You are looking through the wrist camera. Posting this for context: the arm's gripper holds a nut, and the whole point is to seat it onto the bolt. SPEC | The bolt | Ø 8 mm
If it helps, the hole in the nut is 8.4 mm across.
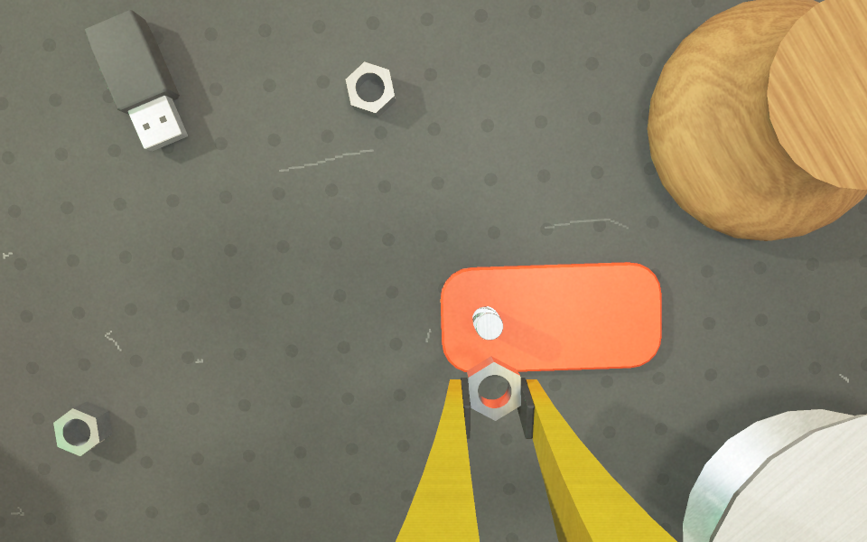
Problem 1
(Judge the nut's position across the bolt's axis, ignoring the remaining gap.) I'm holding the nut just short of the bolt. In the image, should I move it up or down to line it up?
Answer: up

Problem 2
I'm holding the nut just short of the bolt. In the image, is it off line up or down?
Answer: down

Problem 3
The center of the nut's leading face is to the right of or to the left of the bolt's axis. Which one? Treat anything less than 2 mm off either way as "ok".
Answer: ok
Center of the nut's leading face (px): x=491, y=383
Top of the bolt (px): x=489, y=326
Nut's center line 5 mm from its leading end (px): x=493, y=389
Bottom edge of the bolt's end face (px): x=489, y=340

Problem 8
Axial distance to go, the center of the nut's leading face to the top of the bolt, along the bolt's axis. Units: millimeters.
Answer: Hard to tell when looking along the axis: about 0 to 14 mm. A look from the side would settle it.
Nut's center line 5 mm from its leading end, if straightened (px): x=493, y=389
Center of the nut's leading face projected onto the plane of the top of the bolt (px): x=487, y=373
